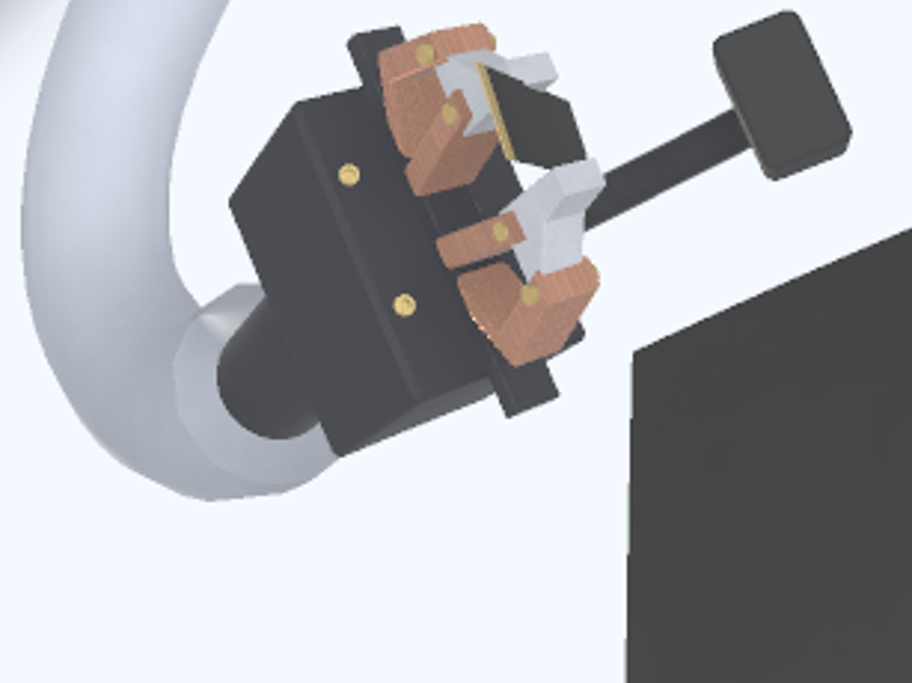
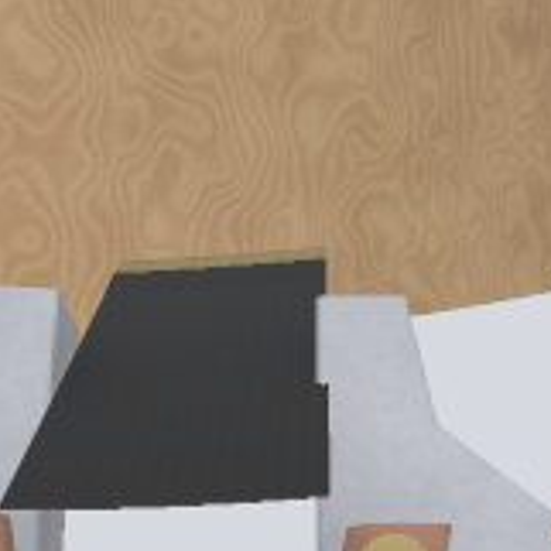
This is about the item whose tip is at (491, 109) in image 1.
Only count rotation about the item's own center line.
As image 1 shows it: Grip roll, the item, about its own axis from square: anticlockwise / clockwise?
Clockwise
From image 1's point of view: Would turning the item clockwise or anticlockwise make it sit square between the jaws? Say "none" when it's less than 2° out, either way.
Anticlockwise
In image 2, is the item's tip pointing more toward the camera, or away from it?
Away
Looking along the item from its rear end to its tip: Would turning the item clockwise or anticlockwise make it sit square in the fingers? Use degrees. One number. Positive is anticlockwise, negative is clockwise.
-6
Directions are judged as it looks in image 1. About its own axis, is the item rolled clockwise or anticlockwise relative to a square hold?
Clockwise
